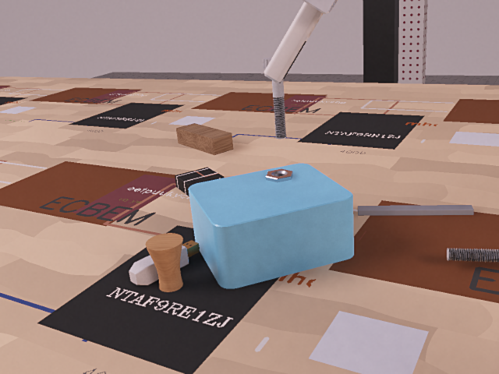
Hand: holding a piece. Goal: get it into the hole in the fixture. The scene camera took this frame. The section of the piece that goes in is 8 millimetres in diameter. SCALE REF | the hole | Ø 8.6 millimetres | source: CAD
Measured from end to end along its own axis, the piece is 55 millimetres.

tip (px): (281, 137)
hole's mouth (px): (279, 173)
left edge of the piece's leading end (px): (275, 138)
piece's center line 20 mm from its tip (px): (279, 109)
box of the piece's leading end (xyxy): [275, 136, 286, 139]
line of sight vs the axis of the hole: 70 degrees
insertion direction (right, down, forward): [0.08, 0.93, 0.36]
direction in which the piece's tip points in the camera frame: [0.08, 0.95, 0.31]
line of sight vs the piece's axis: 76 degrees
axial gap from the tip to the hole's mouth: 24 mm
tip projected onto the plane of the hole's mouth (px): (283, 169)

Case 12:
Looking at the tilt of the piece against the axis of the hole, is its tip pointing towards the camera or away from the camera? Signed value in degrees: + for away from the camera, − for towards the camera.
-3

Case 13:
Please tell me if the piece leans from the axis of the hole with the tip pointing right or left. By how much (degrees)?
0 degrees

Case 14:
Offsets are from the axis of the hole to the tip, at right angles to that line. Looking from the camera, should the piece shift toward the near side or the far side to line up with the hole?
Near side

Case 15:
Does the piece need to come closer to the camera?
Yes.
